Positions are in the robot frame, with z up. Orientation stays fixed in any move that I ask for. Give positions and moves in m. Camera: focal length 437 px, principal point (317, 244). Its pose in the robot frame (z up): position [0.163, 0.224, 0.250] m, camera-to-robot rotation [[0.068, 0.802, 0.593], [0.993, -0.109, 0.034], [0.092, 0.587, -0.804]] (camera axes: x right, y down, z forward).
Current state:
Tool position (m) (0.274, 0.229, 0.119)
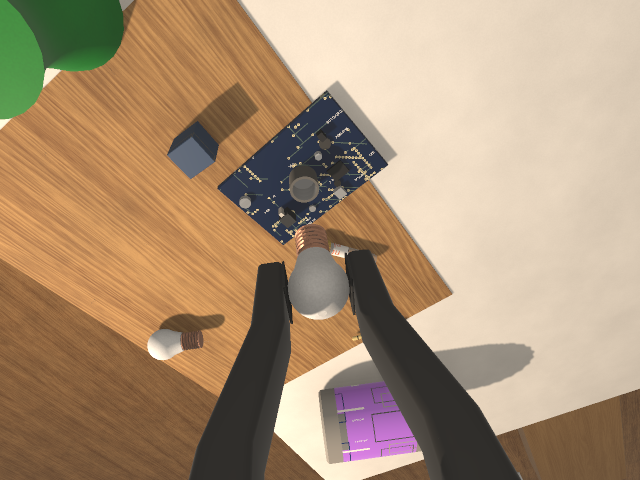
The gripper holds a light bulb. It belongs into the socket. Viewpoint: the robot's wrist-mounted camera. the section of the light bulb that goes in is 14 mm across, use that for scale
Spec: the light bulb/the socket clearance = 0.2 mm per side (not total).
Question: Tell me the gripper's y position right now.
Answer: 0.229
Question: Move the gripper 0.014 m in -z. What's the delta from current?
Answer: (0.000, 0.000, -0.014)
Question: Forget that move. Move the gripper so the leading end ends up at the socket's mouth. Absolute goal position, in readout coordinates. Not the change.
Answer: (0.295, 0.230, 0.042)
